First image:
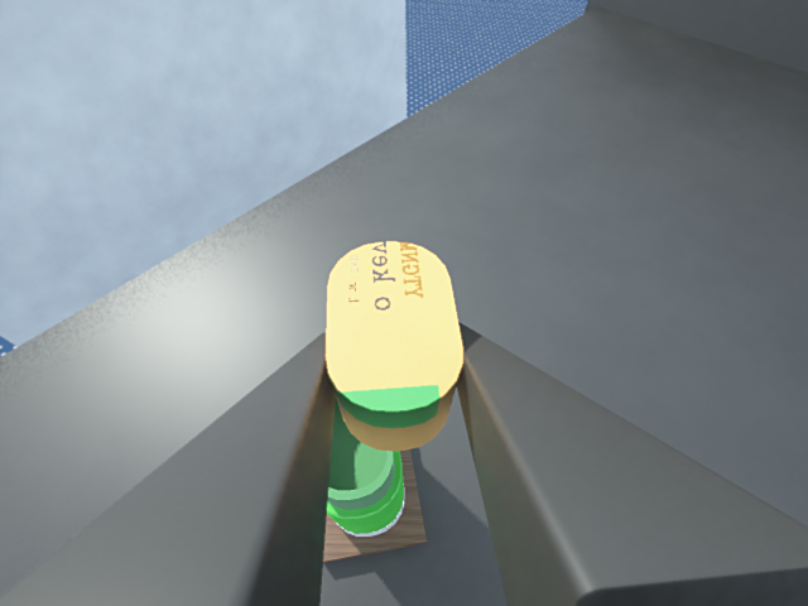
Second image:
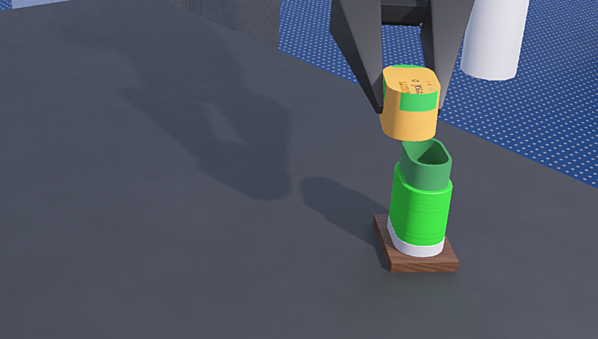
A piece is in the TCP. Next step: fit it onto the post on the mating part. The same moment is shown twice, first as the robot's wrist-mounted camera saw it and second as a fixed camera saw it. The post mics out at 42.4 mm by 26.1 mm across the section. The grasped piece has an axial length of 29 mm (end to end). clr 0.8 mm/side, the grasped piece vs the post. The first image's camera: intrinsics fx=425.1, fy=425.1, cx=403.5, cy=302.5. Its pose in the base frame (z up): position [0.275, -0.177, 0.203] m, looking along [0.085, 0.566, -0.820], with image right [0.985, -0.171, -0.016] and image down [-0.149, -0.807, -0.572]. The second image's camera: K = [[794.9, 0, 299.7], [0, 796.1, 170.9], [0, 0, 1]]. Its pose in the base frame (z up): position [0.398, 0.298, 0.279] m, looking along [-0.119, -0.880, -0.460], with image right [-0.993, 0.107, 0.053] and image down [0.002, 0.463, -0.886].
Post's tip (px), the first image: [347, 427]
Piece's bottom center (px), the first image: [393, 369]
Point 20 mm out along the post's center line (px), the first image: [338, 404]
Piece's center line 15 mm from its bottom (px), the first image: [392, 344]
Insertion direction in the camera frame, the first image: [0.02, 0.57, 0.82]
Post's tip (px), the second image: [426, 150]
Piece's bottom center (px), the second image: [406, 124]
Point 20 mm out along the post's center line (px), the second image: [430, 121]
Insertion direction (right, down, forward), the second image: [-0.05, 0.89, 0.46]
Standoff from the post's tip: 2.08 cm
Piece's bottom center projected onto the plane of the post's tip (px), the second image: [402, 156]
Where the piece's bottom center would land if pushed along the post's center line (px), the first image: [395, 397]
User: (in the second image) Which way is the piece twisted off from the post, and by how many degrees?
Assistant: Clockwise, 5°
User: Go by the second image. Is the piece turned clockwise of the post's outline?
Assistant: Yes.
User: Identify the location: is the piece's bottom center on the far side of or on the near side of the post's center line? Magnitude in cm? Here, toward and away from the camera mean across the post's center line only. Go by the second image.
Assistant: 1.18 cm to the near side
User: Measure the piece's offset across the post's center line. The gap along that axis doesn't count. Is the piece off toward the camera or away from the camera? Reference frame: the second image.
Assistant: toward the camera
